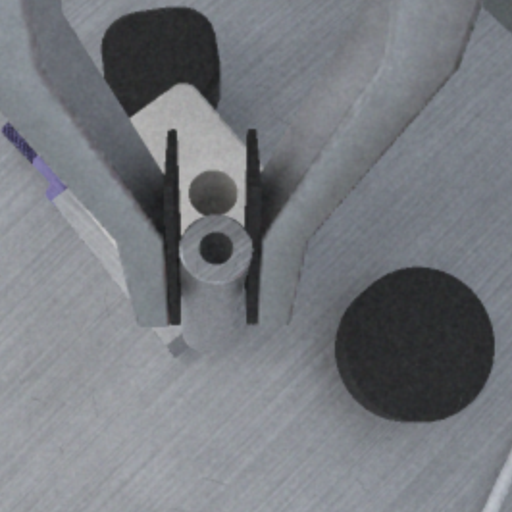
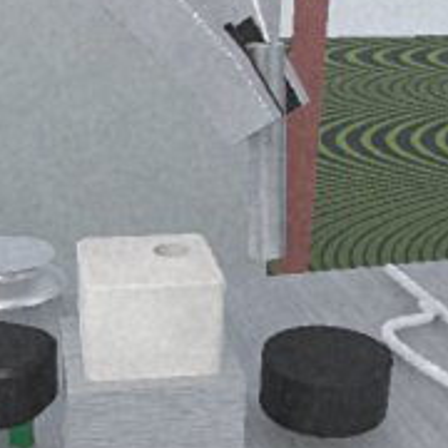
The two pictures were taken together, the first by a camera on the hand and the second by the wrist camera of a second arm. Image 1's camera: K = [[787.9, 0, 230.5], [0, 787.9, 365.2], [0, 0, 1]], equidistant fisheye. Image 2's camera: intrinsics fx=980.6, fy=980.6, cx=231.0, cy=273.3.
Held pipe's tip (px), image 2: (267, 253)
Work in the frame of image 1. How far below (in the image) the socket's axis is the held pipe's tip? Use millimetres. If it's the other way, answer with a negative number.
34.0
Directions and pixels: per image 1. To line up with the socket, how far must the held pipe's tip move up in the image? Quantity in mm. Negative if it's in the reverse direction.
34.0
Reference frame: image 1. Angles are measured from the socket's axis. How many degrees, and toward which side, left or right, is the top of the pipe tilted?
2 degrees, right
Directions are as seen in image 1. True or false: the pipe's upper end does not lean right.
false
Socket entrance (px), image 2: (171, 250)
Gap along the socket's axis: 6.9 mm
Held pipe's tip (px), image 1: (206, 328)
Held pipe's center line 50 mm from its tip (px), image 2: (265, 85)
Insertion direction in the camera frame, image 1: [-0.02, 0.06, 1.00]
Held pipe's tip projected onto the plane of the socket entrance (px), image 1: (206, 331)
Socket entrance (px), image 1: (213, 193)
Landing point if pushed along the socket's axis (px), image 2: (266, 274)
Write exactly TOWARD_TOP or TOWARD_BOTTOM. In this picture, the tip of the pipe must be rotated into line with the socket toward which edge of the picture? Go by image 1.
TOWARD_TOP
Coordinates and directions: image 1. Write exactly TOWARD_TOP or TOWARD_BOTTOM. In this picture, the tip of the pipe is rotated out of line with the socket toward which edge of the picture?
TOWARD_BOTTOM
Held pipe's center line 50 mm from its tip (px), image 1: (213, 268)
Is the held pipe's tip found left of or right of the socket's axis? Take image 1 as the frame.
Left
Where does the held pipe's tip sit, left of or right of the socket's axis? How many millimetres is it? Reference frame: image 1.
Left, 1.5 mm
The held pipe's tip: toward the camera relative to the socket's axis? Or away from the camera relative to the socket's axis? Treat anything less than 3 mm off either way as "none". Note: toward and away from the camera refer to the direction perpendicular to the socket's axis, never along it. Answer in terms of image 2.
Toward
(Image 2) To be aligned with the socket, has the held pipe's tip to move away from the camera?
Yes
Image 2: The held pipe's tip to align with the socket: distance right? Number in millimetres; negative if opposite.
-29.6
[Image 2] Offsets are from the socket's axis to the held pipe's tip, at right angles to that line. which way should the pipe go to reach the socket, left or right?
left
